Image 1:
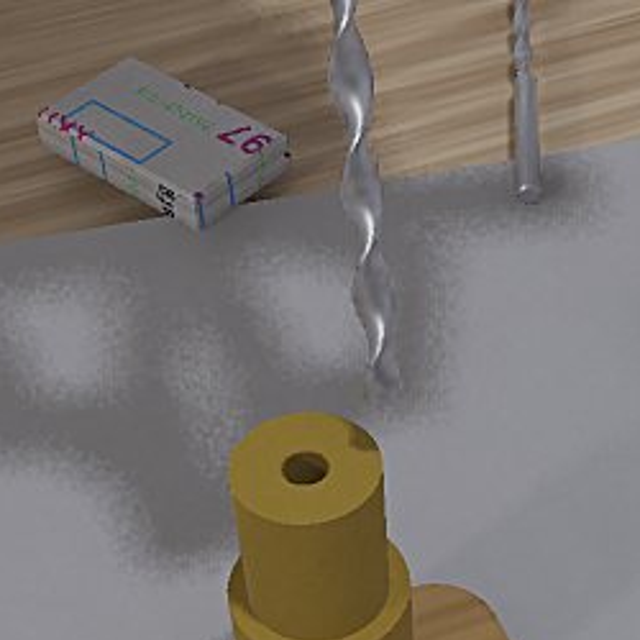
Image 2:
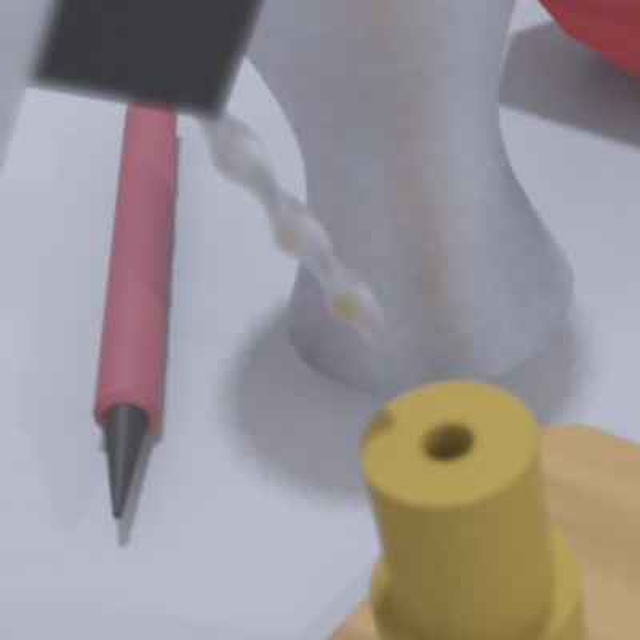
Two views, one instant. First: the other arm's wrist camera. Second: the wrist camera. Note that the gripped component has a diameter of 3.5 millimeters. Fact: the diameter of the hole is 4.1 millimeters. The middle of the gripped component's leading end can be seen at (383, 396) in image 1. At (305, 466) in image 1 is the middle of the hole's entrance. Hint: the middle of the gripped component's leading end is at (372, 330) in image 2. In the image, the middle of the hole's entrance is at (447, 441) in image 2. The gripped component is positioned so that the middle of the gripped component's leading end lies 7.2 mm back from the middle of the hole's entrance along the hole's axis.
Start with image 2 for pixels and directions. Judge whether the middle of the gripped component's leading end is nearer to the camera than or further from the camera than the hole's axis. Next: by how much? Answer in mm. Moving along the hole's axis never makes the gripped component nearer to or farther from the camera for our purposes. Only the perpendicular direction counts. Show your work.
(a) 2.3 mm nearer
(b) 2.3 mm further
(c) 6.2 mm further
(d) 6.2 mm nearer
Image 2: leading end at (372, 330), hole at (447, 441)
Image 1: leading end at (383, 396), hole at (305, 466)
Let g be the gap along the axis, d the offset away from image 2's camera, and s the offset to the right in image 2
s ≈ -4.0 mm
In image 2 it looks 9.4 mm out along the axis: 0.72 g + 0.7 d + 0.02 s = 9.4
In image 1 it looks 5.2 mm out along the axis: 0.69 g - 0.36 d - 0.62 s = 5.2
Solving: g = 7.2 mm, d = 6.2 mm
Final answer: c
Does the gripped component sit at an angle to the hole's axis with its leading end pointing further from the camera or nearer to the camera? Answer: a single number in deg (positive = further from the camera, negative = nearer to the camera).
11
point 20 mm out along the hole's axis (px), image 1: (285, 291)
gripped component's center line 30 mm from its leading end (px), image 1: (346, 33)
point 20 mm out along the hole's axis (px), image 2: (409, 233)
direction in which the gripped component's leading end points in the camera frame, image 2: [0.50, 0.48, 0.72]
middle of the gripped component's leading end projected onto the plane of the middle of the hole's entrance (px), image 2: (386, 398)
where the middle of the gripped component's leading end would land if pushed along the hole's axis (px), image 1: (386, 455)
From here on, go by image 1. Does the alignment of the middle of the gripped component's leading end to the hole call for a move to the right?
no
